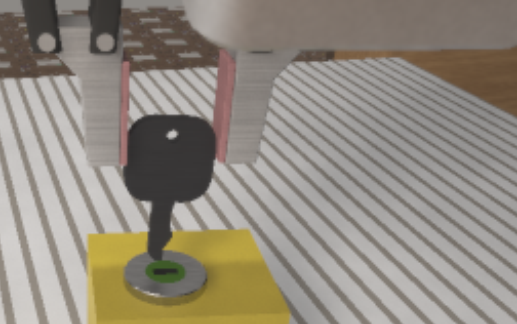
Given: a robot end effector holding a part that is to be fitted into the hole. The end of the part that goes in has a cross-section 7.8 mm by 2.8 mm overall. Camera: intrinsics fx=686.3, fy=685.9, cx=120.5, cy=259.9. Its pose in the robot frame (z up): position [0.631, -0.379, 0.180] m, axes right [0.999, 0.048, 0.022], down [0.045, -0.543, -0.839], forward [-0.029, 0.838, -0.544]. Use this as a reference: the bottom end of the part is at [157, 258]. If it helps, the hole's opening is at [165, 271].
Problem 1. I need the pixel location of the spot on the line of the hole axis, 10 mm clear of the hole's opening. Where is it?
[167, 246]

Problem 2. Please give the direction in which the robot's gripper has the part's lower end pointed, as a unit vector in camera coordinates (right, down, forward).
[-0.07, 0.84, 0.53]

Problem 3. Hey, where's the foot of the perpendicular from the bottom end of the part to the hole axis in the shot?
[166, 257]

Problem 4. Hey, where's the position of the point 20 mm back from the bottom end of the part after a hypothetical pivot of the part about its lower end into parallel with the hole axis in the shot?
[161, 204]

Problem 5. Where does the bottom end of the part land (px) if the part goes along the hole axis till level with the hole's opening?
[156, 272]

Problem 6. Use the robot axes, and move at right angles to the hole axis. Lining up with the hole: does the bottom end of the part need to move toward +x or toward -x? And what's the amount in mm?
+x, 3 mm

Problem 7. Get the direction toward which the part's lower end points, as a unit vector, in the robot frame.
[-0.05, -0.01, -1.00]

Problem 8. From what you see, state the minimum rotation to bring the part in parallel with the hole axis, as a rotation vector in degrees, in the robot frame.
[1, -3, 0]

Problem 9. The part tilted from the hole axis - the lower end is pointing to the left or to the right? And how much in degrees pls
Left, 3°

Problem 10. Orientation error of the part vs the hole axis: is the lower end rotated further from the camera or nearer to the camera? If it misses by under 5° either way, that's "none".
none

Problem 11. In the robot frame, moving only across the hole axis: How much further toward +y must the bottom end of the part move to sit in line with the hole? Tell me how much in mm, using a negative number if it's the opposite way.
1

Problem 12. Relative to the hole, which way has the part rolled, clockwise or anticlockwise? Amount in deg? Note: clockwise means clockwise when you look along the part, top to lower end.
Unclear from this view: probably between 21° clockwise and 17° anticlockwise. A closer look or another angle would help.
